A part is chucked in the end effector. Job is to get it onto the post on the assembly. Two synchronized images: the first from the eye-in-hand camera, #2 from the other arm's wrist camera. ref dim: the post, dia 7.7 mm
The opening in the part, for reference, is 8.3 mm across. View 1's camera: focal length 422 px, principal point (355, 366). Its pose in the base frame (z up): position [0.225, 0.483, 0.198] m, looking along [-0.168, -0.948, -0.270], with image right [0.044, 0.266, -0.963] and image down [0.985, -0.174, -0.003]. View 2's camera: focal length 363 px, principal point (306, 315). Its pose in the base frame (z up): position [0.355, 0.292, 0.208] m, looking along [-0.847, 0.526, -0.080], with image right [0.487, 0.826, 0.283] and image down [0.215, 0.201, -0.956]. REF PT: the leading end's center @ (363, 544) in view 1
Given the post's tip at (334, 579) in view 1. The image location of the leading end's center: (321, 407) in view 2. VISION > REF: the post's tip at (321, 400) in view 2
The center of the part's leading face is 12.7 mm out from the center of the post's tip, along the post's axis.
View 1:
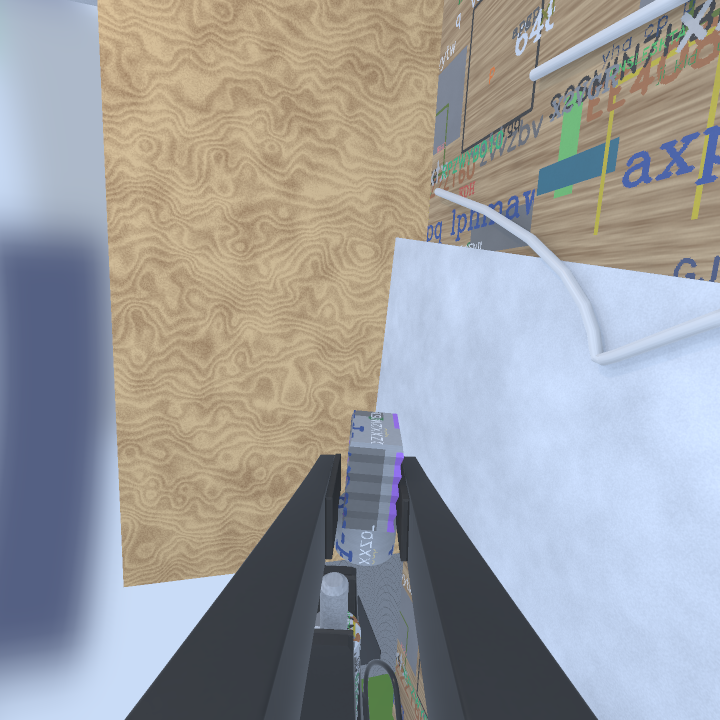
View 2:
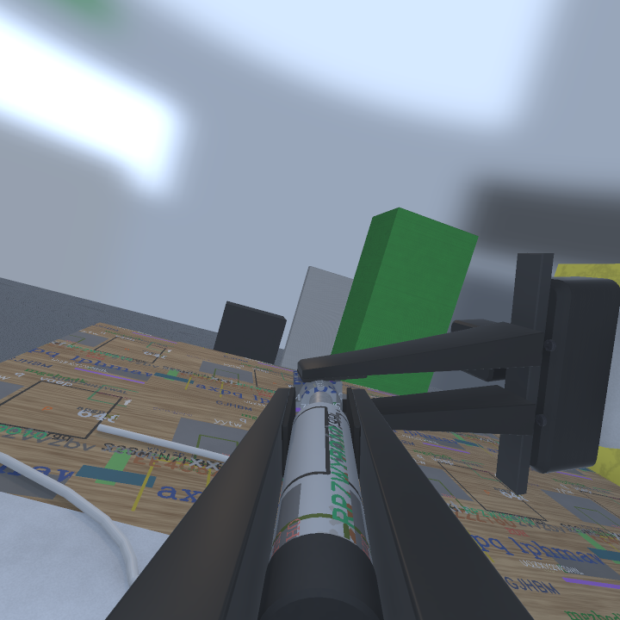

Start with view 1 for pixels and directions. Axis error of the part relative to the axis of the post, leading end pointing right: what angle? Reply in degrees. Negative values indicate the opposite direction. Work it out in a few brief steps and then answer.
Leading end at (363, 544)
30 mm back along its center line: (375, 438)
If it were straight, that would be at (368, 444)
The difference has a component of 7.0 px right
At about 4.3 px/mm, that's 7.0 / 4.3 = 1.6 mm
Its rear end leans asin(1.6 / 30) = 3° that way, so its leading end points left
So: -3
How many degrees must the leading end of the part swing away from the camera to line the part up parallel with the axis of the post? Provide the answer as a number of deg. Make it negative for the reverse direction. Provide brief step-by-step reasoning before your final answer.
If it were straight, the part would be seen about 45° from end-on
It's seen about 51° from end-on
Its rear end leans 51 - 45 = 6° away from the camera, so its leading end points toward the camera
So: 6
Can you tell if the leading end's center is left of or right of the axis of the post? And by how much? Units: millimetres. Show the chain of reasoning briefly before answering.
Leading end at (363, 544), post at (334, 579)
Gap along the axis ≈ 12.7 mm
Pushed straight on, it lands at (362, 581)
Its miss has a component of 28.2 px right
Scale that way ≈ 3.74 px/mm
Offset = 28.2 / 3.74 = 7.5 mm
So: 7.5 mm right
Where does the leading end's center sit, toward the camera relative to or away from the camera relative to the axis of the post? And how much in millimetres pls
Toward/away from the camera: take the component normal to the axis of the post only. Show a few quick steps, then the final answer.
View 1: leading end at (363, 544), post at (334, 579)
View 2: leading end at (321, 407), post at (321, 400)
Let g be the gap along the axis, d the offset away from view 1's camera, and s the offset to the right in view 1
s ≈ 7.5 mm
In view 1 it looks 7.9 mm out along the axis: 0.66 g + 0.75 d - 0.03 s = 7.9
In view 2 it looks 0.1 mm across the axis (right is positive): -1.0 d - 0.03 s = 0.1
Solving: g = 12.7 mm, d = -0.3 mm
So: 0.3 mm toward
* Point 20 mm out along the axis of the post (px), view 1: (334, 520)
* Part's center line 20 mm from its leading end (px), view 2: (316, 390)
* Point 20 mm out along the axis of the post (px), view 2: (321, 380)
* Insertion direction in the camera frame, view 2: [-0.04, 0.15, -0.99]
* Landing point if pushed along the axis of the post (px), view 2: (321, 422)
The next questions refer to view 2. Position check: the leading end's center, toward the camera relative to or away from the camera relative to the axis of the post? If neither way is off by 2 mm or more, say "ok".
Away
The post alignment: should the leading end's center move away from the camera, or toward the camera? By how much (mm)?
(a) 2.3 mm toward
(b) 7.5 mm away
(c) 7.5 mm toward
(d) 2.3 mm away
c
